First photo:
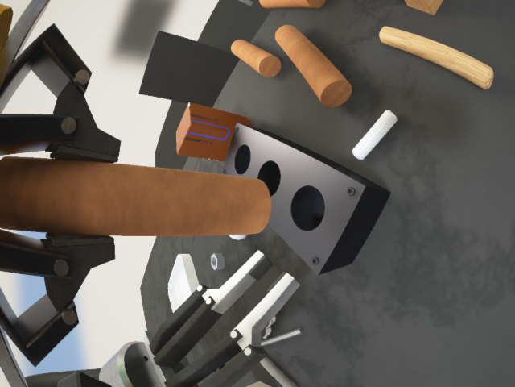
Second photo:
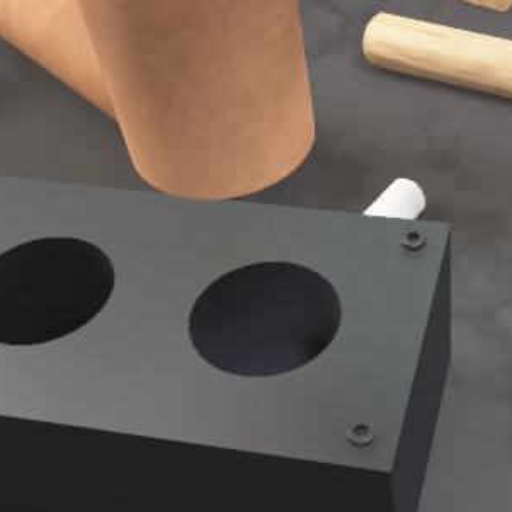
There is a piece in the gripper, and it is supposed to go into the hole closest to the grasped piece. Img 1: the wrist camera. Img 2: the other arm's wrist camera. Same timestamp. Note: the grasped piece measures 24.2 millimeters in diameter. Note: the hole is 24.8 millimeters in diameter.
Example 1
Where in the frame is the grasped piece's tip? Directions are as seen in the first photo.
(253, 206)

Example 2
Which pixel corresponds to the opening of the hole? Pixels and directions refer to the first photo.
(306, 208)

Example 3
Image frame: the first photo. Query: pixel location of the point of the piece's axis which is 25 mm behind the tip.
(199, 203)

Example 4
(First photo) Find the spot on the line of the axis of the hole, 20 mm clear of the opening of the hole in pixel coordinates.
(279, 207)

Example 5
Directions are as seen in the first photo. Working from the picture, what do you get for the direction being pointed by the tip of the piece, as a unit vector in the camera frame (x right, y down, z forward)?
[0.82, 0.05, 0.57]

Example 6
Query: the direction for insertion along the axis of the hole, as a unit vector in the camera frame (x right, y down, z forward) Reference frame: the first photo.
[0.82, 0.06, 0.57]

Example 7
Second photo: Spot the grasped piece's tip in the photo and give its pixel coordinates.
(223, 137)

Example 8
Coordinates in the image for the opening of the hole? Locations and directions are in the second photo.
(265, 316)

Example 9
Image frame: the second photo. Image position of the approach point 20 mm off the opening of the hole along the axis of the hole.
(243, 223)

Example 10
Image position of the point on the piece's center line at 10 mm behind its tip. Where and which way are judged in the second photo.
(207, 70)

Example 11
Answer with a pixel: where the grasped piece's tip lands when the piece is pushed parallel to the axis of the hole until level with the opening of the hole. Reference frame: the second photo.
(265, 316)

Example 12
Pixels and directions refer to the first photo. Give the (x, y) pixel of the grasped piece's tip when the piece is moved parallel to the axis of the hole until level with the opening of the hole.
(306, 208)

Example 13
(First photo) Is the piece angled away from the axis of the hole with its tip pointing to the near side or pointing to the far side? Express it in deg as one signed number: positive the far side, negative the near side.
0

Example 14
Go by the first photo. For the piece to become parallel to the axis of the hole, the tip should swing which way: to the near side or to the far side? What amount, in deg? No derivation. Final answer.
0°

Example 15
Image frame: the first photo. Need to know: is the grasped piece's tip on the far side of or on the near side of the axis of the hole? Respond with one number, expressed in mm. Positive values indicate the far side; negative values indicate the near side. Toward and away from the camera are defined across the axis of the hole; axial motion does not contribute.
0
